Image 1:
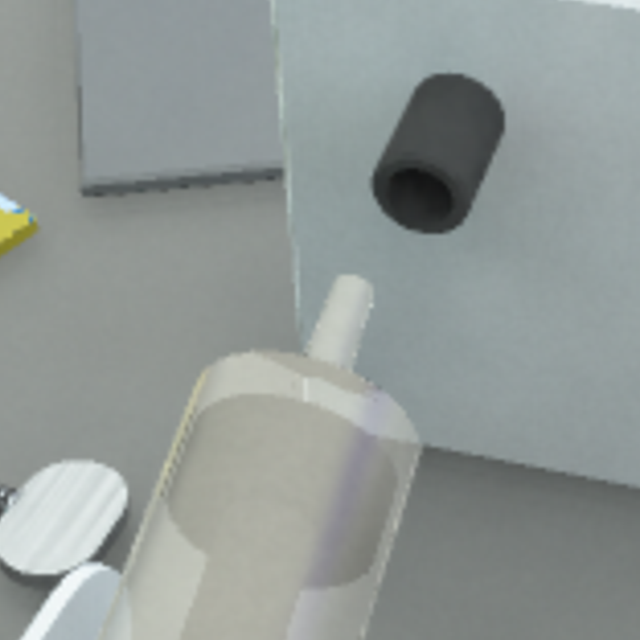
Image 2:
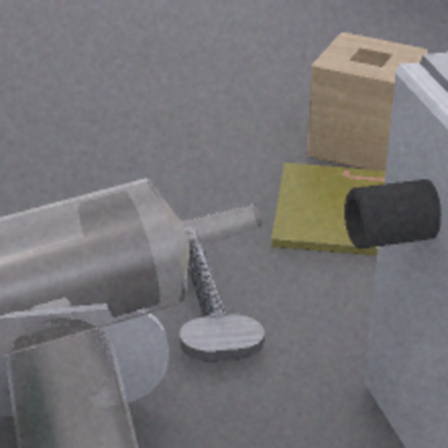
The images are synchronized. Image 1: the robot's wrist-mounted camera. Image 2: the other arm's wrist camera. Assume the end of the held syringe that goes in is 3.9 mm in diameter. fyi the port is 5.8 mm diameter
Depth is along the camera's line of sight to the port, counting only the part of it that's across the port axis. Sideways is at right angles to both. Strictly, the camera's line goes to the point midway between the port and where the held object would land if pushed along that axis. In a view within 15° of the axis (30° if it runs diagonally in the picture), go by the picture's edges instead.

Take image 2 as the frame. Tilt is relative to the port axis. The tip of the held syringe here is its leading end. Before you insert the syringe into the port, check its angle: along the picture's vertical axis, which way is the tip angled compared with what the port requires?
Up
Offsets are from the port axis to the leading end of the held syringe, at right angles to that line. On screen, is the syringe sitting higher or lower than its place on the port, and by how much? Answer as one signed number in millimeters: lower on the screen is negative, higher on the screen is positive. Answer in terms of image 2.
+2.1 mm
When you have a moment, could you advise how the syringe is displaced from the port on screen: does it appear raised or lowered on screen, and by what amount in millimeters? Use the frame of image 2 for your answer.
Raised, 2.1 mm
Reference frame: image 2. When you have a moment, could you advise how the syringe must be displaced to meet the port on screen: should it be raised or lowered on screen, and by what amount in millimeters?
Lowered, 2.1 mm
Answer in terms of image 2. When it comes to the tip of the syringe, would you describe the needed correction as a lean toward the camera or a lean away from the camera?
Away
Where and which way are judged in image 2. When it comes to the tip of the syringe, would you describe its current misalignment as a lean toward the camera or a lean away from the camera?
Toward
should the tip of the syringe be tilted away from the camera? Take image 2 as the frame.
yes
